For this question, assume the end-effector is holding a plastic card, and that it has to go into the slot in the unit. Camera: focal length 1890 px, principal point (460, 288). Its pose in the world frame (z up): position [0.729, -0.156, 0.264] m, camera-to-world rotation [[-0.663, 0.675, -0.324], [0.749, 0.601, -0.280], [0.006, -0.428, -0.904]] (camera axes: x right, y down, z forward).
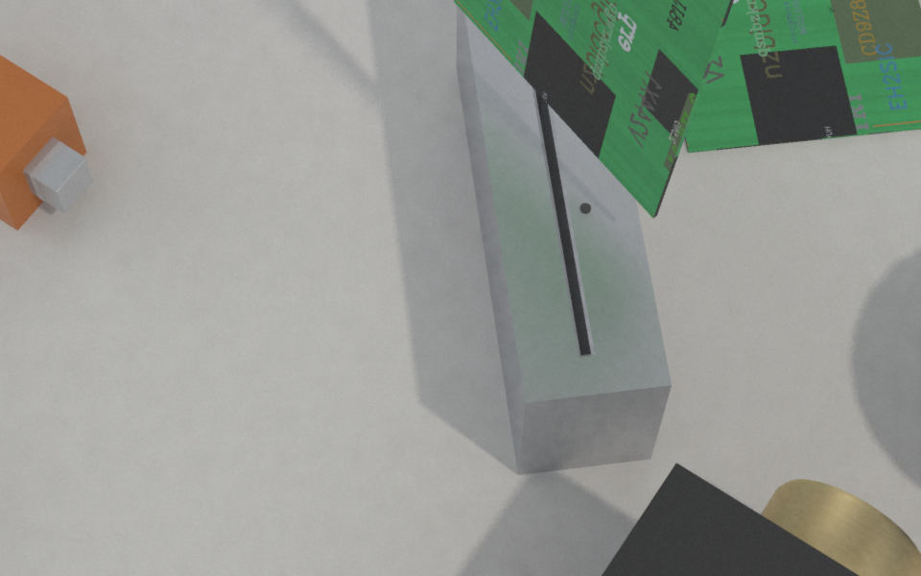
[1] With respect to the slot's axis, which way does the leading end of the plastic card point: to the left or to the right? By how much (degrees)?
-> 3.7° left
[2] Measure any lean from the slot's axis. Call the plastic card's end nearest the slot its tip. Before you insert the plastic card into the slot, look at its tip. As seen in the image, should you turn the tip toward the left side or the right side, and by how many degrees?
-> The right side, 3.7 degrees
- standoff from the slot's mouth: 12.6 mm
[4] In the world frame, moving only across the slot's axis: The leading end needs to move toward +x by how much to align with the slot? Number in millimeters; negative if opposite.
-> 9.2
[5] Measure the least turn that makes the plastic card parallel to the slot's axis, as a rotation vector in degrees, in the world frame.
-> [3, 2, 0]
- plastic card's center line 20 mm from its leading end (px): (566, 44)
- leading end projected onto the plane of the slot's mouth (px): (549, 143)
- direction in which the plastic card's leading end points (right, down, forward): [-0.07, 0.43, 0.90]
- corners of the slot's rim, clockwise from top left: (534, 82), (544, 81), (590, 349), (580, 351)
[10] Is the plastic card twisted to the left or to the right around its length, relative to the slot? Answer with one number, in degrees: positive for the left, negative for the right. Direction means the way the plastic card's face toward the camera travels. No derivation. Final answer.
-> -31.4
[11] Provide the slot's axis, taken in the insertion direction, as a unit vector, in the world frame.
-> [0.00, 0.00, -1.00]
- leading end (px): (552, 106)
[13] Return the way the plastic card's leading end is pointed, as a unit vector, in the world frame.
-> [0.04, -0.05, -1.00]
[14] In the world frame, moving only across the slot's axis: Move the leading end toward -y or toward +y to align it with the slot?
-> +y
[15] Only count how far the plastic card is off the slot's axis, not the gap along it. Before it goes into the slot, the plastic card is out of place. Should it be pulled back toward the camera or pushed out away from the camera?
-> Pulled back
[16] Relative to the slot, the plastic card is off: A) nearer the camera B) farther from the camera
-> B
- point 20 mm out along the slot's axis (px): (568, 155)
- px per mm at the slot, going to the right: 5.7
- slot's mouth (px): (561, 211)
